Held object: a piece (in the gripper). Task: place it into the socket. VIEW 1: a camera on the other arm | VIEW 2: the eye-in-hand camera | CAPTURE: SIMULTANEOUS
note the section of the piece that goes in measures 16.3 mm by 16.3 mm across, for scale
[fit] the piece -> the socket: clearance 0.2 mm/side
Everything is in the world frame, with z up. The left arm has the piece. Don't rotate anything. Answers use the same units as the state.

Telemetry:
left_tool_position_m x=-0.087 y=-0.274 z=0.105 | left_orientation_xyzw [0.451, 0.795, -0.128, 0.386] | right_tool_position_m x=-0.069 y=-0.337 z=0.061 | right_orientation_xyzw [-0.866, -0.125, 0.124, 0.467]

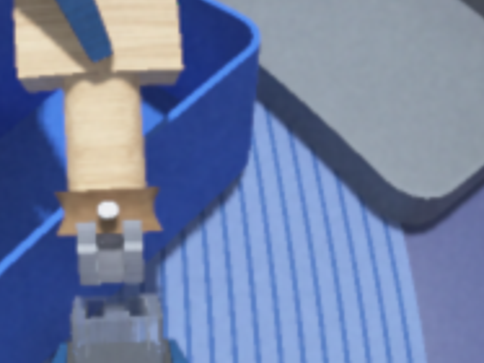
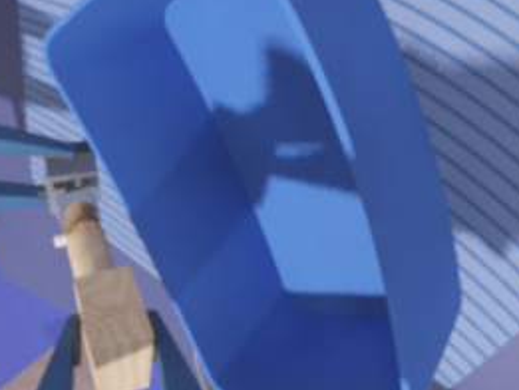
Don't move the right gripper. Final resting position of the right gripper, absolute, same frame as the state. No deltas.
x=-0.069 y=-0.337 z=0.061
